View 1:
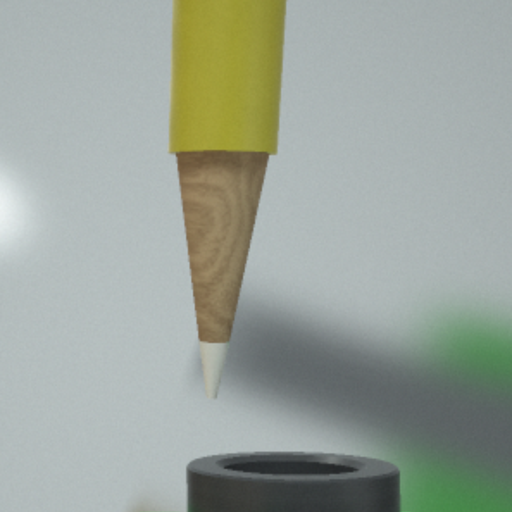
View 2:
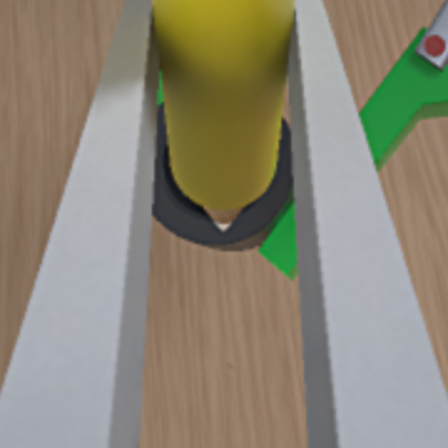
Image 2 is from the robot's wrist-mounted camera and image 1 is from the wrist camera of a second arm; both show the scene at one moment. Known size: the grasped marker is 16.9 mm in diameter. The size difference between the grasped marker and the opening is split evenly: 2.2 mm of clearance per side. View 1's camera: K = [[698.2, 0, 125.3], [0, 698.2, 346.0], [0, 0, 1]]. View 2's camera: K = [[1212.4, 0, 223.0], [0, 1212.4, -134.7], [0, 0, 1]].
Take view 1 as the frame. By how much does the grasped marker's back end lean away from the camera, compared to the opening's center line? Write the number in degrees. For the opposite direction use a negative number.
-13.5

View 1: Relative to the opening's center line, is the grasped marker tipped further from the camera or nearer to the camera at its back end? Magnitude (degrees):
nearer, 13.5°

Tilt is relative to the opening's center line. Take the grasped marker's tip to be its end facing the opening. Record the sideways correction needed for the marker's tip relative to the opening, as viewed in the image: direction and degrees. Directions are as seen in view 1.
Right, 4.0°

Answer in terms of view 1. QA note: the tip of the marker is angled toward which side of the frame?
Left

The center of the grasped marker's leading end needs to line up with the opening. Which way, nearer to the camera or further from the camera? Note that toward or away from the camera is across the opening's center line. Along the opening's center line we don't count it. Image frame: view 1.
nearer
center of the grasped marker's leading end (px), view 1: (211, 397)
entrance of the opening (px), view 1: (289, 463)
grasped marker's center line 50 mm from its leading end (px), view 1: (225, 83)
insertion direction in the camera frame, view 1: [0.01, 1.00, -0.03]
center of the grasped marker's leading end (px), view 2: (223, 225)
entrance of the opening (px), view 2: (214, 160)
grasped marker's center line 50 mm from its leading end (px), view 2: (223, 134)
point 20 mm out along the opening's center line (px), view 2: (198, 147)
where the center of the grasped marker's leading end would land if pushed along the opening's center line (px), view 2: (231, 228)
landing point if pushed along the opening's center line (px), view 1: (212, 458)

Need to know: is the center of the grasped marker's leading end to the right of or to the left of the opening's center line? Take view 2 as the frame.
right

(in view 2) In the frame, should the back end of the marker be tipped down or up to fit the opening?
down

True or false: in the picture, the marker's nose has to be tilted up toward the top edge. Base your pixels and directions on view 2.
True
